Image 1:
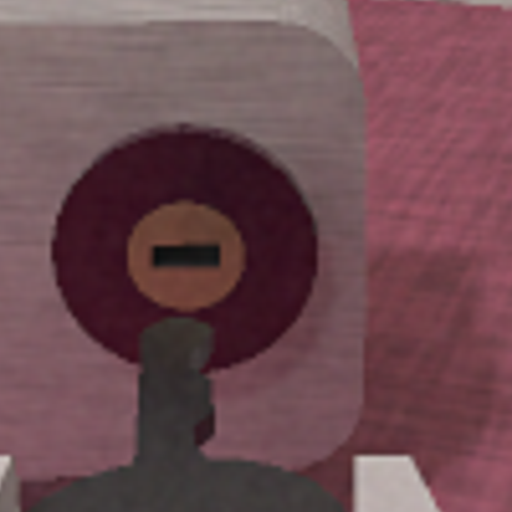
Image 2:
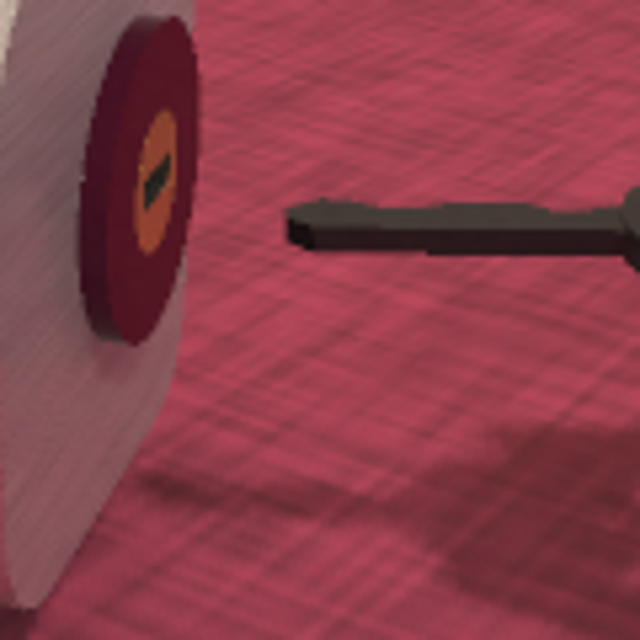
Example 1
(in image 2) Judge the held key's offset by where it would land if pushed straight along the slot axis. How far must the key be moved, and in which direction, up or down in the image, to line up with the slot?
2.4 mm up
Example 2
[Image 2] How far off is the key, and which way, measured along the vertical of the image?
2.4 mm toward the bottom
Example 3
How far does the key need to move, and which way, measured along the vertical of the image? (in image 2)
2.4 mm toward the top
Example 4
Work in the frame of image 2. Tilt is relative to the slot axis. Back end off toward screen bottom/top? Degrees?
Toward screen top, 6°
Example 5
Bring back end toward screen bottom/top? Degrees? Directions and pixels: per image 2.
Toward screen bottom, 6°
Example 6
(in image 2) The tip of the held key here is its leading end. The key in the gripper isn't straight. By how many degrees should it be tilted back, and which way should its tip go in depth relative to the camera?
3°, tip away from the camera
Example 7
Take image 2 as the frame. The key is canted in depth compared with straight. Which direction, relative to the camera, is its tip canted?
Toward the camera
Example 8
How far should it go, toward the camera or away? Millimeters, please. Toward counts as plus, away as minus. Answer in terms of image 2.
+1.1 mm
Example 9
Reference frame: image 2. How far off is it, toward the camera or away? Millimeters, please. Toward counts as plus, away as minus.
-1.1 mm
